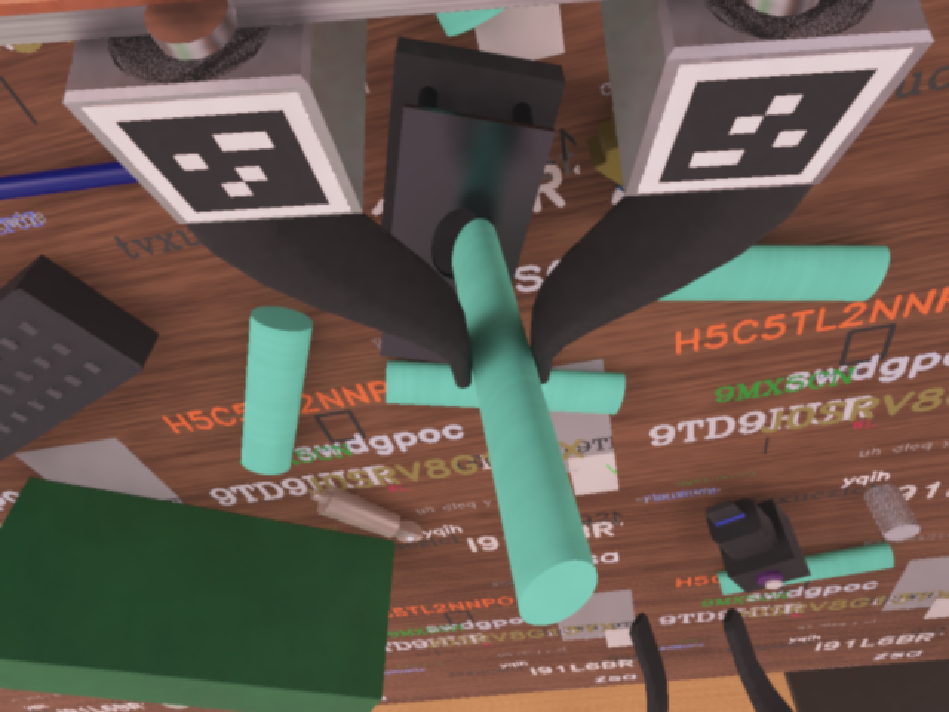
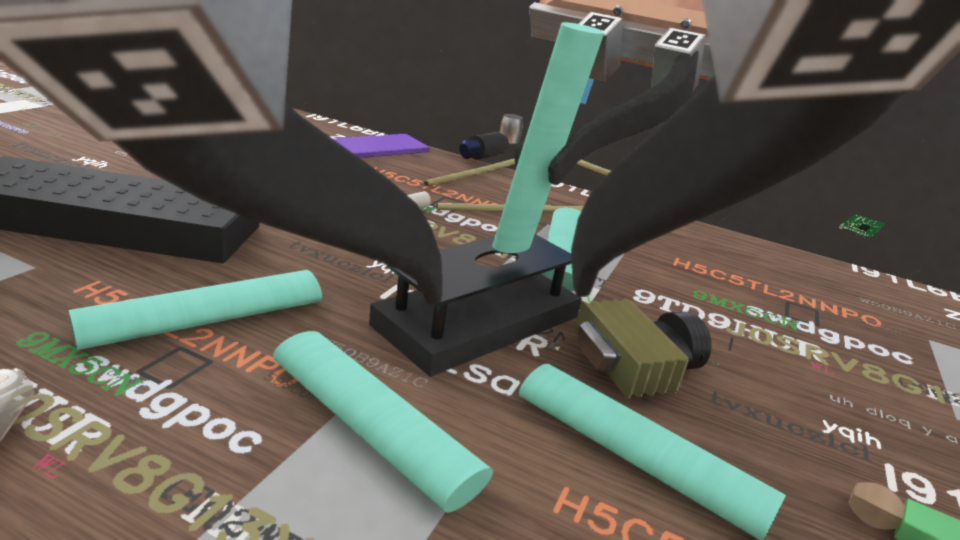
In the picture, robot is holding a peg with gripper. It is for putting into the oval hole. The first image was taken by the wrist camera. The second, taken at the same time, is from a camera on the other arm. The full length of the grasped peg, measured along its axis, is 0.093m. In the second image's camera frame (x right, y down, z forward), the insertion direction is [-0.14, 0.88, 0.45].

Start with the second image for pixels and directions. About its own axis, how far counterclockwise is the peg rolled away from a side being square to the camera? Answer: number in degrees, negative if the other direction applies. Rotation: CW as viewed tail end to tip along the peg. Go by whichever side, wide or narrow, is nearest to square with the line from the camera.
-36
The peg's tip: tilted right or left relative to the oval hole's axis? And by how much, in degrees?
left, 7°
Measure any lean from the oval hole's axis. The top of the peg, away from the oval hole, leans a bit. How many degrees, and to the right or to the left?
7° to the right
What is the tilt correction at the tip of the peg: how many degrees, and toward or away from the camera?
2° toward the camera
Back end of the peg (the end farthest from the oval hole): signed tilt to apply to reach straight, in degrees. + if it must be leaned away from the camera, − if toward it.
2°
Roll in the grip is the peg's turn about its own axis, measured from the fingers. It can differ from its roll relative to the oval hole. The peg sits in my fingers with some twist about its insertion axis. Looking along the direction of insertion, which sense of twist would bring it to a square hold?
Counterclockwise
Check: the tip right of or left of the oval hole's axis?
right
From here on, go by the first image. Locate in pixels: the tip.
(475, 254)
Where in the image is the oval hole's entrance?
(456, 245)
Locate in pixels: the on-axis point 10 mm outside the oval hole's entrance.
(456, 268)
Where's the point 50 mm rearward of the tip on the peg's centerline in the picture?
(508, 394)
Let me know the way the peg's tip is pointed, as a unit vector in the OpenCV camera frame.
[-0.14, -0.69, 0.71]
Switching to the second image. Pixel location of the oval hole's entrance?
(497, 257)
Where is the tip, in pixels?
(511, 245)
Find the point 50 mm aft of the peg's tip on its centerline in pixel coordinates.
(547, 138)
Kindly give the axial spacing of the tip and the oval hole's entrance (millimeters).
7.6 mm
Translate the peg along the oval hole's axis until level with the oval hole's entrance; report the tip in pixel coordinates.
(509, 260)
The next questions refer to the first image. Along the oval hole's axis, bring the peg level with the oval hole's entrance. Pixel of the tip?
(474, 237)
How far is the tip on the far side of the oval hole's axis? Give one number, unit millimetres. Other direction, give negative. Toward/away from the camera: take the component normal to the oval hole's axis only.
-2.5
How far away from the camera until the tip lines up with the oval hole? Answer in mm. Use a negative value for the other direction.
2.5
